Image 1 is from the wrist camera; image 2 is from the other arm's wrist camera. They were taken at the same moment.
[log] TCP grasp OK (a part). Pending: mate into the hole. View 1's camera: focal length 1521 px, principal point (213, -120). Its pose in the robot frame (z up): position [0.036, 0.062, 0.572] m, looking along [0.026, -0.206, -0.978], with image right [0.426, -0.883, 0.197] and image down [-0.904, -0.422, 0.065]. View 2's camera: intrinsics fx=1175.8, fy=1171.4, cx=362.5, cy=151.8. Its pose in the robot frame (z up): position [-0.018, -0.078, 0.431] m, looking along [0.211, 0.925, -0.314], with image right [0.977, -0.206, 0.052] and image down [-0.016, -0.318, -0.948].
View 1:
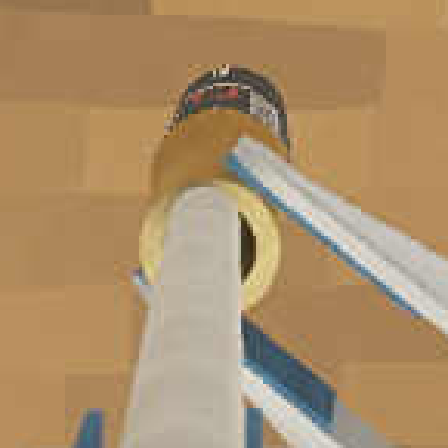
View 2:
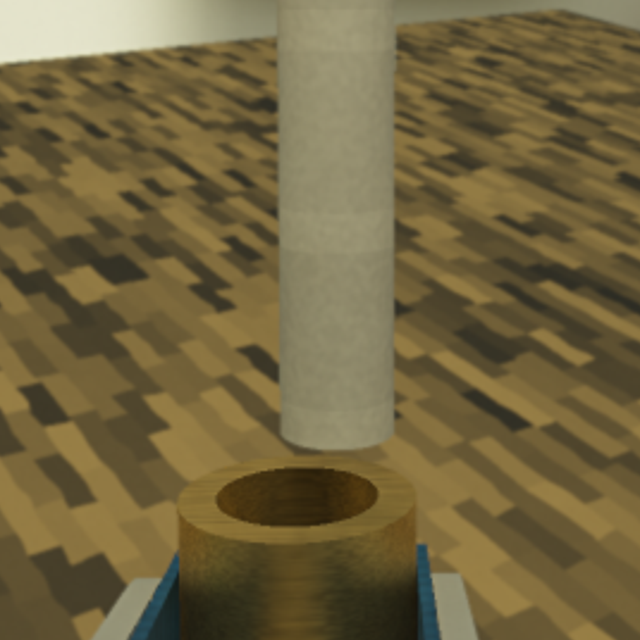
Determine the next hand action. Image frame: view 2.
Move the part 3 mm left and 3 mm towards the camera. Then slide it straight in.

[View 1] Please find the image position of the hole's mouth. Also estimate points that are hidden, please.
(209, 248)

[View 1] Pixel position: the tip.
(203, 221)

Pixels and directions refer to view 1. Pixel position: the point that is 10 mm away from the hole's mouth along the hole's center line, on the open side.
(206, 265)

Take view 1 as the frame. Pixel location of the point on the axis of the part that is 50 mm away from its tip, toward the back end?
(194, 321)

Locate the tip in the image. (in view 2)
(337, 430)

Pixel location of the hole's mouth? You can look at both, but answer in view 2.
(297, 495)

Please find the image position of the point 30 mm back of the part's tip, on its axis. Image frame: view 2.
(336, 59)

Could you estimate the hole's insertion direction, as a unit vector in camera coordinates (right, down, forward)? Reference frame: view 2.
[0.01, 1.00, 0.08]

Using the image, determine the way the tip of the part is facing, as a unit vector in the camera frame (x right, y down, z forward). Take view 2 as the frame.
[0.00, 1.00, 0.09]

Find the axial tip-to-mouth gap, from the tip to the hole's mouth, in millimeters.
4 mm

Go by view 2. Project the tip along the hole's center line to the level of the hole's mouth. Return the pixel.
(338, 480)

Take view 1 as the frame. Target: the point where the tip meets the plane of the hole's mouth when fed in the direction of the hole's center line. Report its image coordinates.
(205, 215)

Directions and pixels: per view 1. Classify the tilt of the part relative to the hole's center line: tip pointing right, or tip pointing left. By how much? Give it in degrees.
Left, 1°

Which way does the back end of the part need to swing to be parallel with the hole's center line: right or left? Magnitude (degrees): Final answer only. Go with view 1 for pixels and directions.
Left, 1°
